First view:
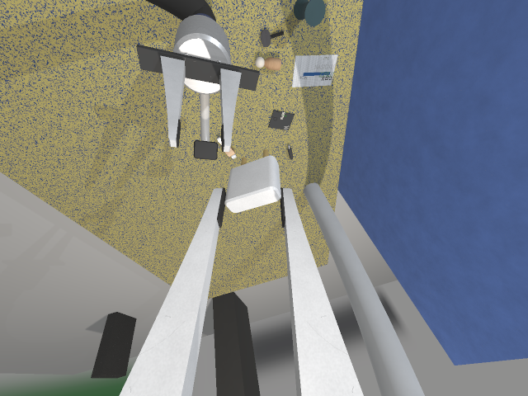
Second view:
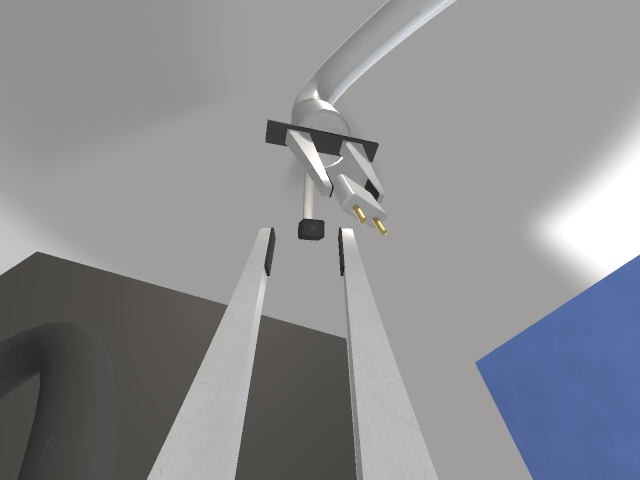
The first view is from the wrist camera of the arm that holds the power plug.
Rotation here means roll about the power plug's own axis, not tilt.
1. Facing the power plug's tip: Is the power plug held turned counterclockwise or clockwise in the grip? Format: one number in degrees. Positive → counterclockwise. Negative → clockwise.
-23
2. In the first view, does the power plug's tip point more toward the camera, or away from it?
Away
